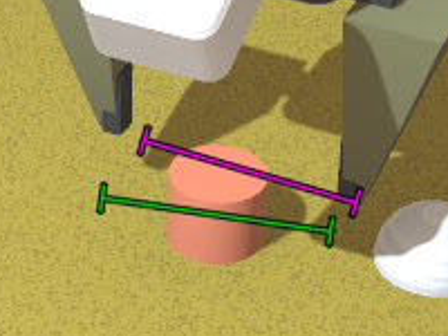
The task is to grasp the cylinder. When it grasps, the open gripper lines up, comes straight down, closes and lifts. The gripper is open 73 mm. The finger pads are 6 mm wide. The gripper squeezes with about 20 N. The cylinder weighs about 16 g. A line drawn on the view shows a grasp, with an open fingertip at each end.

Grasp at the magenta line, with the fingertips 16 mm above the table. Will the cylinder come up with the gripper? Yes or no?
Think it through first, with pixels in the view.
Open fingertips: (144, 140) and (356, 202)
Way in: clear.
The fingers overlap it by 7 mm from their tips.
They only catch its edge, so the first finger pushes it aside.
Answer: No
